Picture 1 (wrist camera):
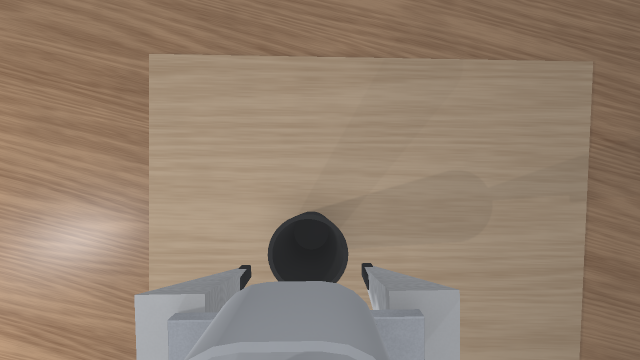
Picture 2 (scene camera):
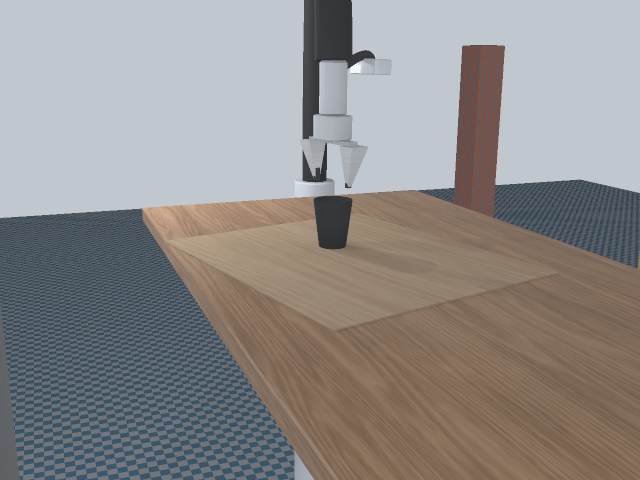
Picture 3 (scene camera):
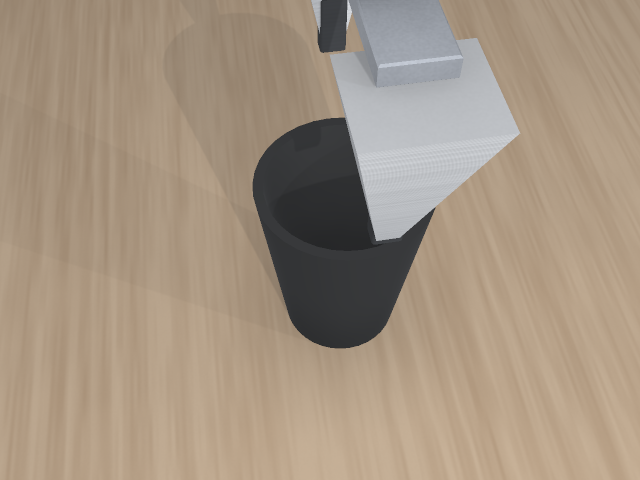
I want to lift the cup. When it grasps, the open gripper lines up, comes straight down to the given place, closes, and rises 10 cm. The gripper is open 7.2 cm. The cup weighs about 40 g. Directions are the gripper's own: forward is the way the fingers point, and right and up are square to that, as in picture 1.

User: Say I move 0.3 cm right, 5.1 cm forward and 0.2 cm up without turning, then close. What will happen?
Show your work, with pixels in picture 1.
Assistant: Open fingertips: (270, 245) and (354, 243)
Their height above the table: 4.8 cm
Way in: clear.
The fingers overlap it by 2.6 cm from their tips.
Width at the pads: 5.7 cm
Once gripped, the pads press on it head-on.
Weight: about 40 g
Center of mass: (310, 240), 0.1 cm horizontally from the middle of where it's gripped
The pads can hold that.
Answer: It's held firmly, and lifts cleanly.
